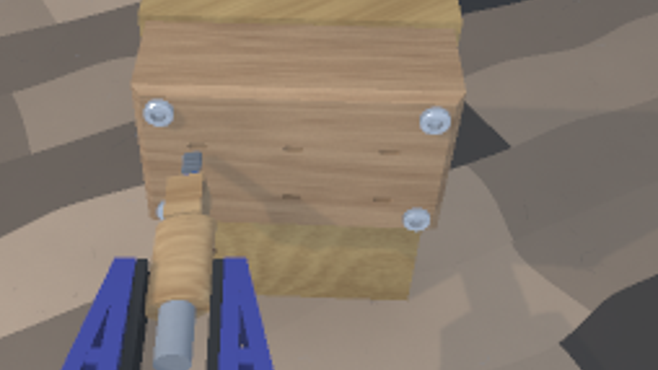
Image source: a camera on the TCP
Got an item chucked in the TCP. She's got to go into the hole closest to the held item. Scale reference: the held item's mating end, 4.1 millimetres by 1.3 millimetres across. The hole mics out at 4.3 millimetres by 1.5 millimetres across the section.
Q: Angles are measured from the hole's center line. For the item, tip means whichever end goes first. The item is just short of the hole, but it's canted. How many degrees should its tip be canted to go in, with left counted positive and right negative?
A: -2°
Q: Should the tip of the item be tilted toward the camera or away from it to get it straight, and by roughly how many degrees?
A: Toward the camera, 5°
